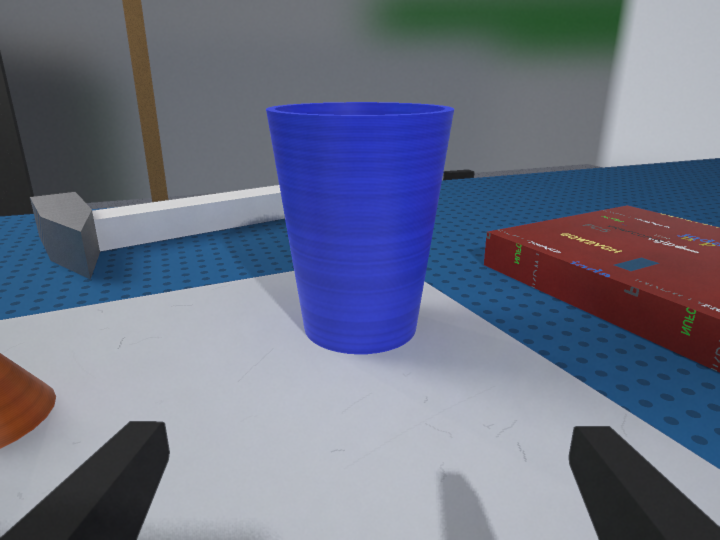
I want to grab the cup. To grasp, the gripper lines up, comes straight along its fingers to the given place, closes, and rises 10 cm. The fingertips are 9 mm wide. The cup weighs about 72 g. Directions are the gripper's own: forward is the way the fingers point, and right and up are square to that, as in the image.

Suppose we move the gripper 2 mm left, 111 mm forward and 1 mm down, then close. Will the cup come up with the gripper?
No
